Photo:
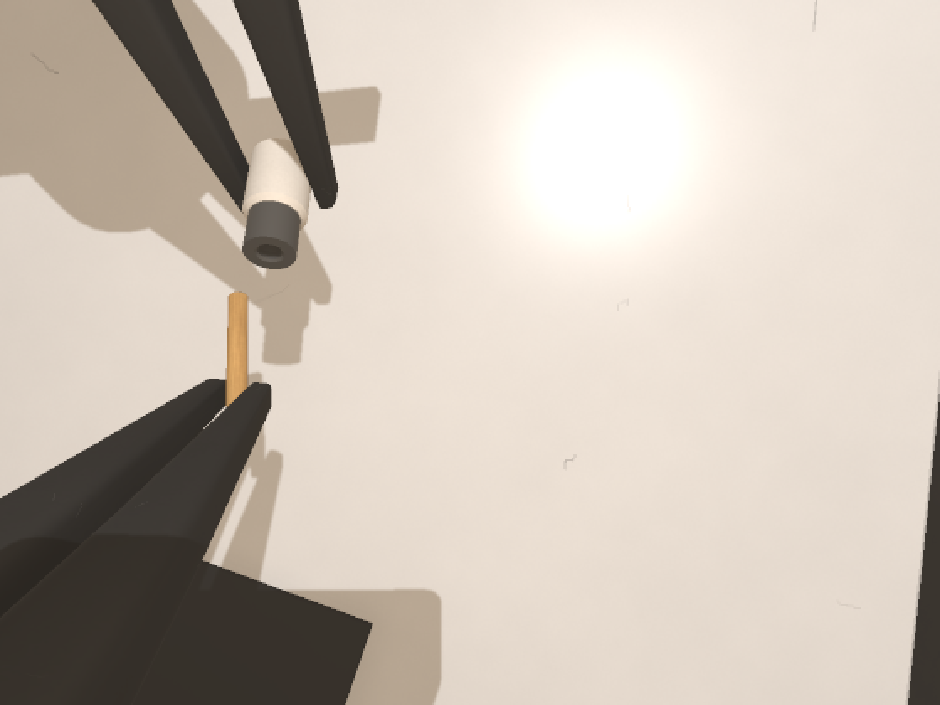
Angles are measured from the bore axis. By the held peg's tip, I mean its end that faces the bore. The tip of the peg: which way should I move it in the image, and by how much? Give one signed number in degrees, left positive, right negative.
-7°
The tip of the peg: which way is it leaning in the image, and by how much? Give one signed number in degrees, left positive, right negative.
7°
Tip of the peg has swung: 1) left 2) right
1
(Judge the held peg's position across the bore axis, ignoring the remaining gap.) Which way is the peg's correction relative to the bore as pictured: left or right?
Right
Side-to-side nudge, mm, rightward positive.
6 mm
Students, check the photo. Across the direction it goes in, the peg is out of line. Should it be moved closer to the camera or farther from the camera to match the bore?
Closer
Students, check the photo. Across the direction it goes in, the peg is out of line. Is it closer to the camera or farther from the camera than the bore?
Farther
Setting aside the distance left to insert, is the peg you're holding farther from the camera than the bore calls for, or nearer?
Farther
